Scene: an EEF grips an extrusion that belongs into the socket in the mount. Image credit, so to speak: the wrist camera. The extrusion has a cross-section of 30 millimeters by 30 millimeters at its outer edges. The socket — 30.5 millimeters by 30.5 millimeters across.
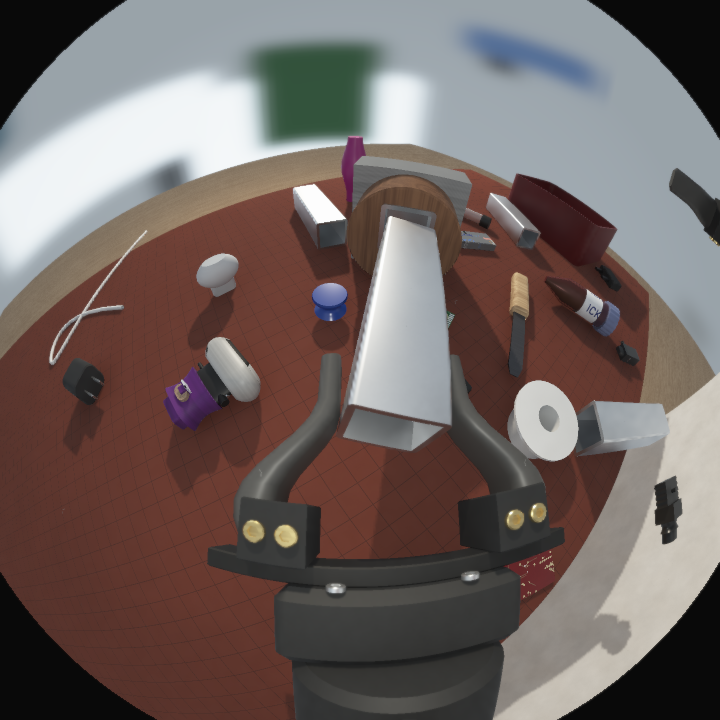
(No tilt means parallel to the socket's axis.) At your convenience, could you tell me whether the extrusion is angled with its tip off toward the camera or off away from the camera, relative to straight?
Away
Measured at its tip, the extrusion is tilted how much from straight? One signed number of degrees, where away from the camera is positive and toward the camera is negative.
+2°
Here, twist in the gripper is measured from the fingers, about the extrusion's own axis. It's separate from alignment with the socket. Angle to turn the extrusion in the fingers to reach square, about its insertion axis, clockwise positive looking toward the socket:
-10°
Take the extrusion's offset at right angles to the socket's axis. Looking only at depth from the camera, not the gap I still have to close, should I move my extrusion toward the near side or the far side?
Toward the far side.
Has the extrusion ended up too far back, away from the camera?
No
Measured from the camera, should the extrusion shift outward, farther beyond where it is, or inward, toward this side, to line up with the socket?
Outward
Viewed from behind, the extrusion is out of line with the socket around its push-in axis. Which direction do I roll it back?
Counterclockwise
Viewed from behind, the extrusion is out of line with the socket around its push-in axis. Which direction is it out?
Clockwise
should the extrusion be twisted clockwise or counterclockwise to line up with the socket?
counterclockwise
